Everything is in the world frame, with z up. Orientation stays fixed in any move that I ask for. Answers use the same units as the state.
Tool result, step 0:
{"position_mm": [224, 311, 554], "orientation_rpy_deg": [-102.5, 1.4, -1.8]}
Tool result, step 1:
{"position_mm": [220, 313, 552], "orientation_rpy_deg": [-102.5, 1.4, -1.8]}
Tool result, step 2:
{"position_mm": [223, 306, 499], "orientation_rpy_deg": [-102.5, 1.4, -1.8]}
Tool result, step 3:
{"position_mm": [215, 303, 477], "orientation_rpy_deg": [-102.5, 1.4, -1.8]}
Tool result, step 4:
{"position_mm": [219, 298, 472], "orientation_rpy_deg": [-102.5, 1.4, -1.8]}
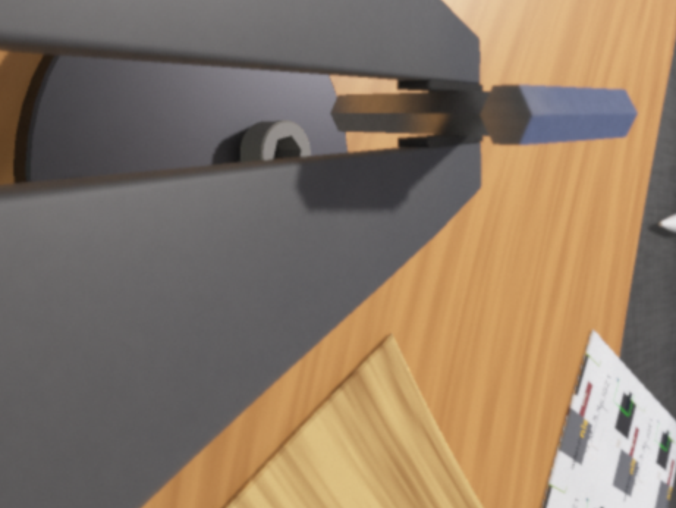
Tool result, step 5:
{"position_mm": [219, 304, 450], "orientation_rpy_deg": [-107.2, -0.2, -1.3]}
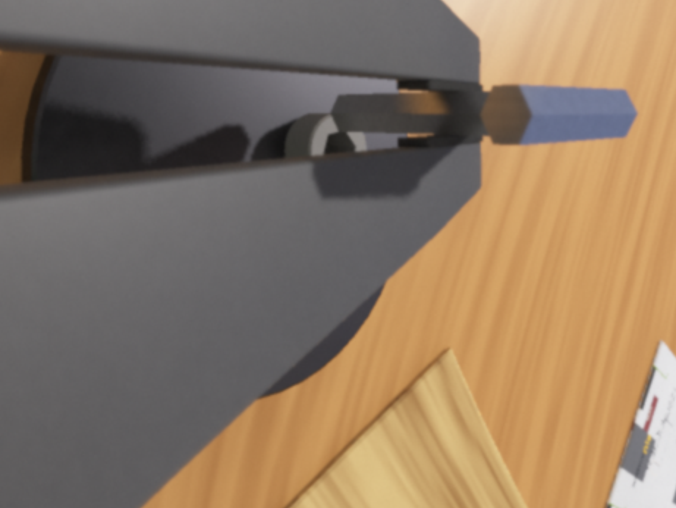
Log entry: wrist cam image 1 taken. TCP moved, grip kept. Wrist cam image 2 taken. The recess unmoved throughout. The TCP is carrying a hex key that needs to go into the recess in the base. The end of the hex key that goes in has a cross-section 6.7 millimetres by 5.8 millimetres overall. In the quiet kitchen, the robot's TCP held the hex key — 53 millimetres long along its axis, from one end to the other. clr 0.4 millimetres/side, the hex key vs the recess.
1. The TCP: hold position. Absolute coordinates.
[219, 304, 450]

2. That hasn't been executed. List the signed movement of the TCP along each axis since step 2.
[-4, -2, -49]

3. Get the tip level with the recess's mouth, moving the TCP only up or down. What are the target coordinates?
[219, 304, 444]
